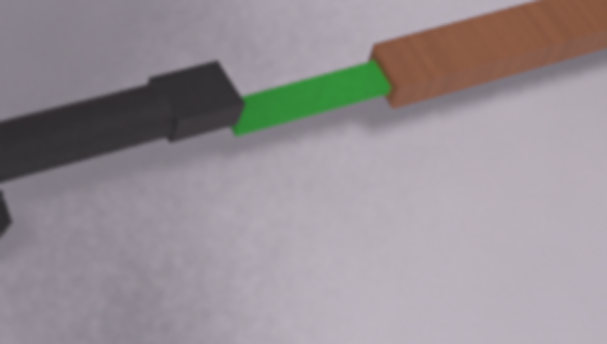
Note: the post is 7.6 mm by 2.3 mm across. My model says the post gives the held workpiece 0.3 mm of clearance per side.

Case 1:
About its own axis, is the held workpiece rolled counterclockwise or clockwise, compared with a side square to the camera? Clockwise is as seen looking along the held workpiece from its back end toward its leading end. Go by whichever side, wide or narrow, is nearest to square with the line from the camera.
counterclockwise
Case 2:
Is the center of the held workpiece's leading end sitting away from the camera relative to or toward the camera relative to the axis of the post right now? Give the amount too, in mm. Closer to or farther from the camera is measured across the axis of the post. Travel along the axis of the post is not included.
7 mm toward
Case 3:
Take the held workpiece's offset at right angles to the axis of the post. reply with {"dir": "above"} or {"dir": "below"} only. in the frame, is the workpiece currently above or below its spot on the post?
{"dir": "above"}
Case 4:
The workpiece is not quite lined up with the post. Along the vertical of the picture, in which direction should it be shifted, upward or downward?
Downward
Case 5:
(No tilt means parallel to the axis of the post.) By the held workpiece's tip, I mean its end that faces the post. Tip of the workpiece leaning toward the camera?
No
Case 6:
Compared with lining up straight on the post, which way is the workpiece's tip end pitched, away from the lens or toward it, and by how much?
Away from the lens, 9°
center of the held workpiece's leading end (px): (228, 92)
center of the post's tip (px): (228, 119)
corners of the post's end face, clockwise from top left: (221, 101), (236, 130), (235, 137), (220, 108)
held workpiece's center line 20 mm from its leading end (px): (135, 116)
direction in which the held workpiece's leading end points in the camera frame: [0.89, -0.26, 0.36]
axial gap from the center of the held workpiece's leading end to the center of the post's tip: 1 mm
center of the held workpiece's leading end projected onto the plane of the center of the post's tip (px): (233, 90)
